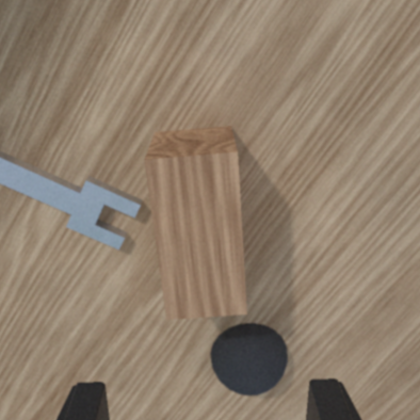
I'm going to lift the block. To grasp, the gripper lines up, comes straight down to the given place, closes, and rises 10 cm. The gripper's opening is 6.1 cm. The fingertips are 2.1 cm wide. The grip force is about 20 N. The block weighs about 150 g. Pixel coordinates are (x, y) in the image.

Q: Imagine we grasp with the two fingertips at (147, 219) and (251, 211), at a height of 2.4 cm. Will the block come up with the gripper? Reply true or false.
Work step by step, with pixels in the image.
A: Way in: clear.
The fingers overlap it by 3.3 cm from their tips.
Width at the pads: 4.5 cm
Once gripped, the pads press on it head-on.
Weight: about 150 g
Center of mass: (199, 220), 0.1 cm horizontally from the middle of where it's gripped
The pads can hold that.
Answer: true
